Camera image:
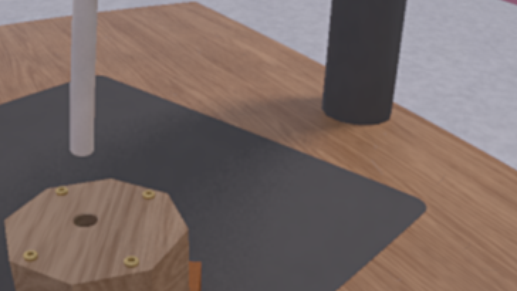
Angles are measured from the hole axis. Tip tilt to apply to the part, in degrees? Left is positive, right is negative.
-4.7°
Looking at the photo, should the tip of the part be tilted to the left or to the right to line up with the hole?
To the right.
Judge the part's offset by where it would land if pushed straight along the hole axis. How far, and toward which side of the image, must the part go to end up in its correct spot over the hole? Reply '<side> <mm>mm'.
left 1.2mm
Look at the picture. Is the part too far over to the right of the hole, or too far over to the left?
right
